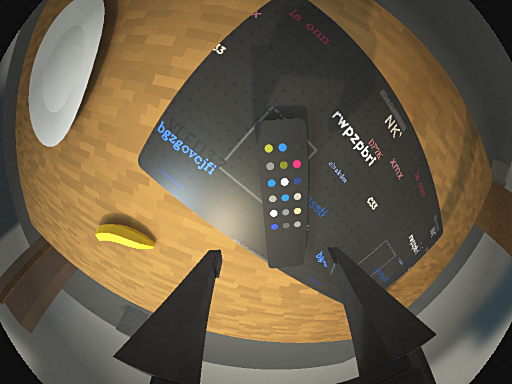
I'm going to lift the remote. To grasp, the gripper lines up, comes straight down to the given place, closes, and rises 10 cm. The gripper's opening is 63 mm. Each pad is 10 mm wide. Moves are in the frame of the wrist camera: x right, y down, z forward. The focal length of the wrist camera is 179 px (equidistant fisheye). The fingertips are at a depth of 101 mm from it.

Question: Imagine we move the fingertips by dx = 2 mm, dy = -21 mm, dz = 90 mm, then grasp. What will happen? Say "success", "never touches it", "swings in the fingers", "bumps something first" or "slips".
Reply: bumps something first

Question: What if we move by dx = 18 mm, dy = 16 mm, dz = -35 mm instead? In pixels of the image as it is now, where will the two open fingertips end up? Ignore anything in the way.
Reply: (251, 314) and (376, 296)

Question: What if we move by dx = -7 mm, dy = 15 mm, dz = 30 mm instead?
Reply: (220, 259) and (301, 258)

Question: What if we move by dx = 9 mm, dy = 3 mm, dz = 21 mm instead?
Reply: (239, 249) and (325, 246)

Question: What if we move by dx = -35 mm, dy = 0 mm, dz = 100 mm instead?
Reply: (208, 224) and (262, 224)

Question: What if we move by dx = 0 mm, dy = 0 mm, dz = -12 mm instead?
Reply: (218, 262) and (332, 258)

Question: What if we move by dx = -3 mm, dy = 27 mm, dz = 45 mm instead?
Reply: (228, 265) and (300, 264)

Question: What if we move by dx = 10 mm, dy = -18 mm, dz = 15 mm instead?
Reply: (239, 221) and (331, 219)

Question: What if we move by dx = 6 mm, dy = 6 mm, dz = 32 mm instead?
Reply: (237, 248) and (317, 246)
